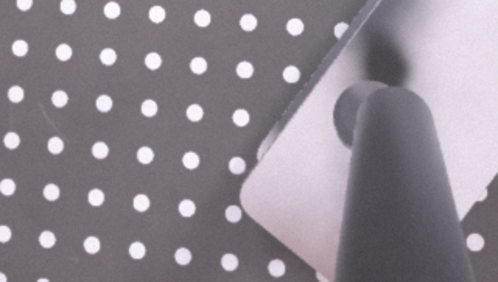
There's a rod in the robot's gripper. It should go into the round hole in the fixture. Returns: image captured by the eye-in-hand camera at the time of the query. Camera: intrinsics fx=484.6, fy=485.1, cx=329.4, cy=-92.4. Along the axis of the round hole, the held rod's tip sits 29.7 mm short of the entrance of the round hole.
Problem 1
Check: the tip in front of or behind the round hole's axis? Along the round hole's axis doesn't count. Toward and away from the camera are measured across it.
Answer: In front
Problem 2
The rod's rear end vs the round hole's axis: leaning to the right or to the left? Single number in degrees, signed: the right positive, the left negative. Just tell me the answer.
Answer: -2.5
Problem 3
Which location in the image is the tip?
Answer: (394, 125)
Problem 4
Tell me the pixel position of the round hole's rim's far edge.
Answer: (373, 156)
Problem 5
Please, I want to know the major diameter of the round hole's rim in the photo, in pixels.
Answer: 77 px
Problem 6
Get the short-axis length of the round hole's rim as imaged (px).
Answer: 74 px
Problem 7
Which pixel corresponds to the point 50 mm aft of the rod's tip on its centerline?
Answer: (400, 224)
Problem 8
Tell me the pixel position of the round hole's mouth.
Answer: (370, 118)
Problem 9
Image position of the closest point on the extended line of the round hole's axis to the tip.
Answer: (371, 156)
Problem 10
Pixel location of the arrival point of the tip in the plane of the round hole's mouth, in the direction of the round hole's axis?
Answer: (389, 92)
